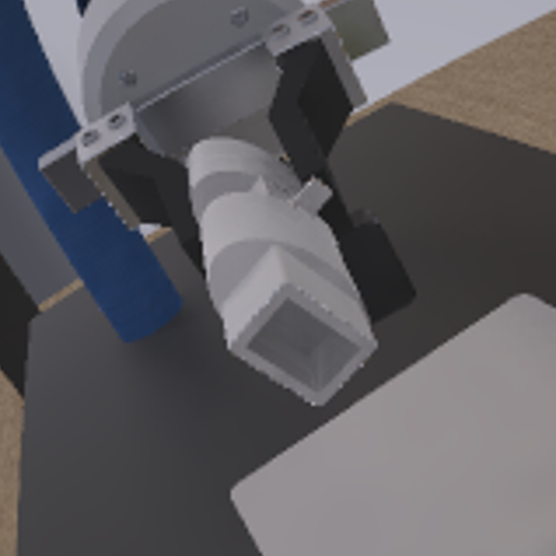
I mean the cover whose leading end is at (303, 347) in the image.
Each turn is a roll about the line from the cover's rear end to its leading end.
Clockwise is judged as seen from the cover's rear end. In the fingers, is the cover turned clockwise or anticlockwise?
Clockwise

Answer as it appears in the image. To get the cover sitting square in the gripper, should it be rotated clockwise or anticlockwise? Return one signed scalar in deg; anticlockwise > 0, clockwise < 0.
-23

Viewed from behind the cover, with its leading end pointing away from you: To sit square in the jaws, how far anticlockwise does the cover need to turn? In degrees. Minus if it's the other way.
23

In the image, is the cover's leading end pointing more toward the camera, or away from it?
Toward
